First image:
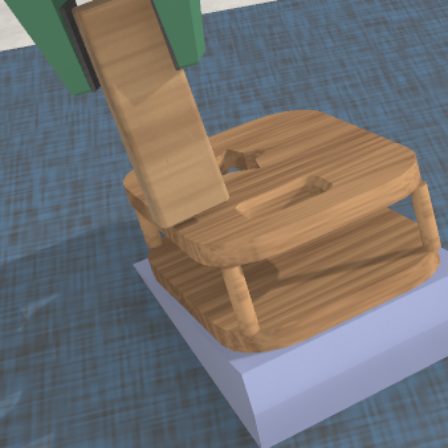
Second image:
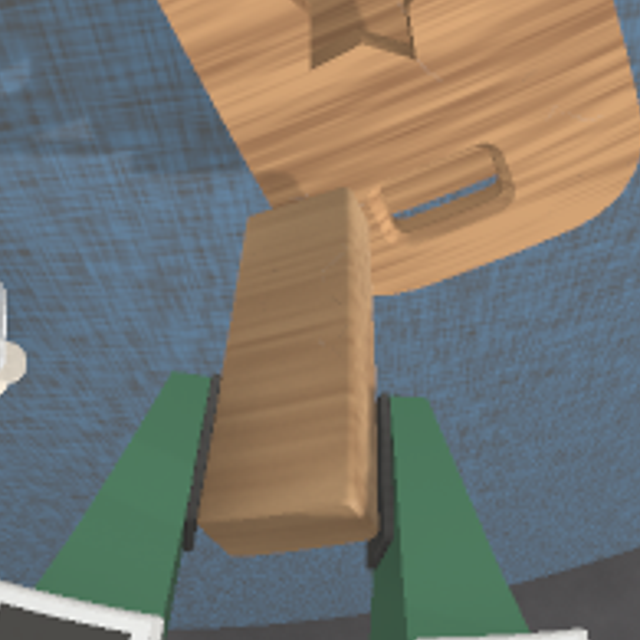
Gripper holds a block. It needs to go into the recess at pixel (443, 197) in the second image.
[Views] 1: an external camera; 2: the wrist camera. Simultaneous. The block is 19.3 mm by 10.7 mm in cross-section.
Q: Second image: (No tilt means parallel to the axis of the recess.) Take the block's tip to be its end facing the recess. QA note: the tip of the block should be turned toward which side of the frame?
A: Left
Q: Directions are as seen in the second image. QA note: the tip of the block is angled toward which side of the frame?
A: Right
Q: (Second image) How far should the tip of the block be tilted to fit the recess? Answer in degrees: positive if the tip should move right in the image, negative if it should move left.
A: -3°
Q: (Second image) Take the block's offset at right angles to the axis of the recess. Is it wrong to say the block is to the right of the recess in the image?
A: Yes
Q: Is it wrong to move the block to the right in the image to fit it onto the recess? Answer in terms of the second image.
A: No
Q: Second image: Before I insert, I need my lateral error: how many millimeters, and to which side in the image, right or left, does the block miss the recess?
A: 24.1 mm, left
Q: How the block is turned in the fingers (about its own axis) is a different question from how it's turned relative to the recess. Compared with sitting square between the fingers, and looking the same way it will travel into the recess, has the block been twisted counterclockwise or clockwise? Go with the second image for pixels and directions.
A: counterclockwise
